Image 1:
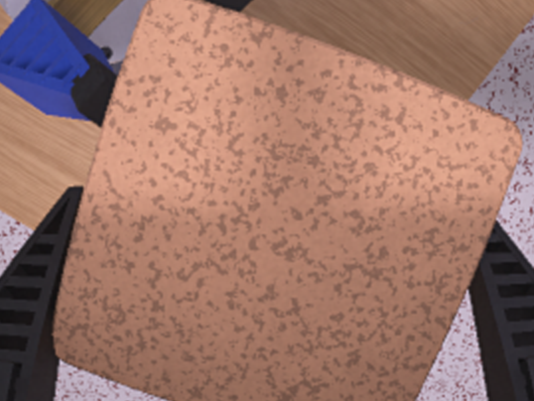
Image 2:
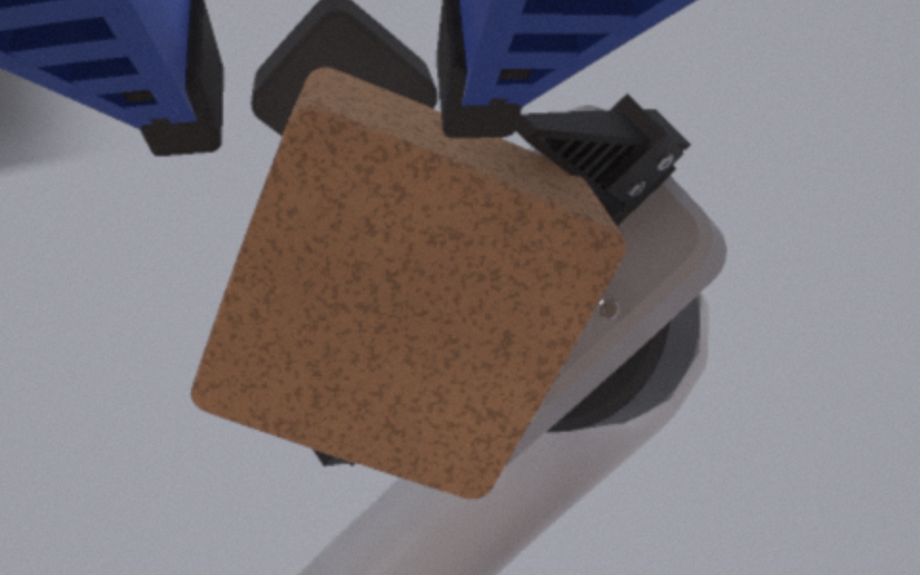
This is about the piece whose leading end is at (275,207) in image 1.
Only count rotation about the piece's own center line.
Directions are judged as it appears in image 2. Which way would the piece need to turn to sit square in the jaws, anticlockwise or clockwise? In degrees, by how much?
clockwise, 19°
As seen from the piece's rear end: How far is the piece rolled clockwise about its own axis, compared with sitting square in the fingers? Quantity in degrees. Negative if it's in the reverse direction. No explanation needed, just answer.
19
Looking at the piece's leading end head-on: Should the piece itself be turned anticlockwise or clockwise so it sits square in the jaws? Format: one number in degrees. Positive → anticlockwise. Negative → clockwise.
-19
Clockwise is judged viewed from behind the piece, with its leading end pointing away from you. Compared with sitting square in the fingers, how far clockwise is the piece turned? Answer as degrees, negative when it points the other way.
19
